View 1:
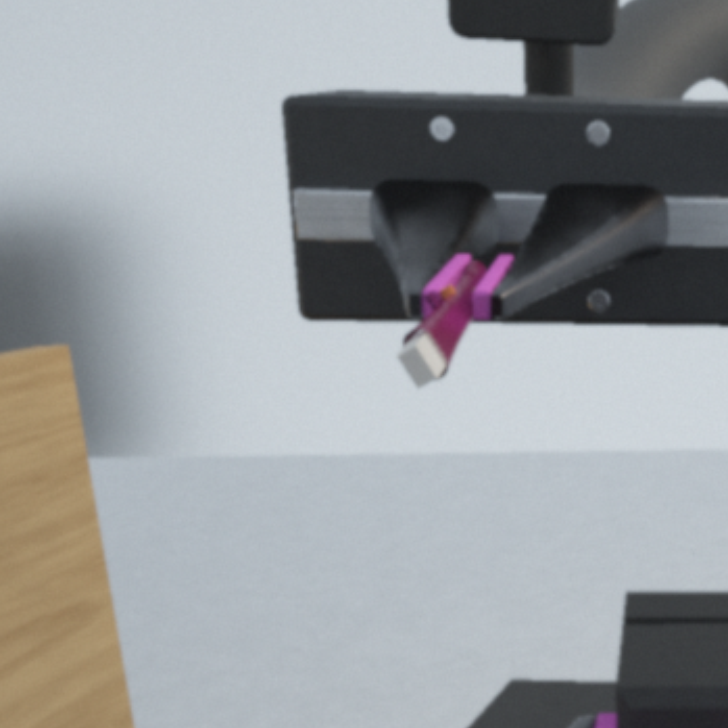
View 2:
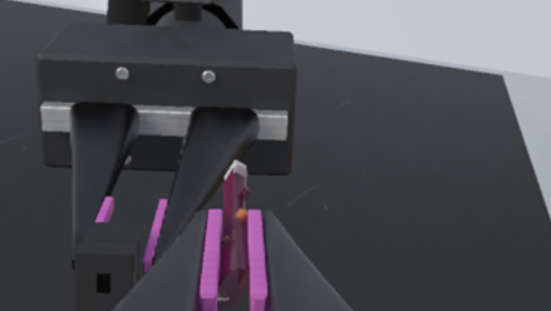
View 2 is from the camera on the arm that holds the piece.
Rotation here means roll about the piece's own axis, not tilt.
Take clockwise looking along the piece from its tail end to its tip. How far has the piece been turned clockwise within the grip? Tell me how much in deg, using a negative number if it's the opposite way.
30
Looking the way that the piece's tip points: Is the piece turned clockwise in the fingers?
yes
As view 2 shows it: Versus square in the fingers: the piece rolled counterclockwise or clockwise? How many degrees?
clockwise, 30°
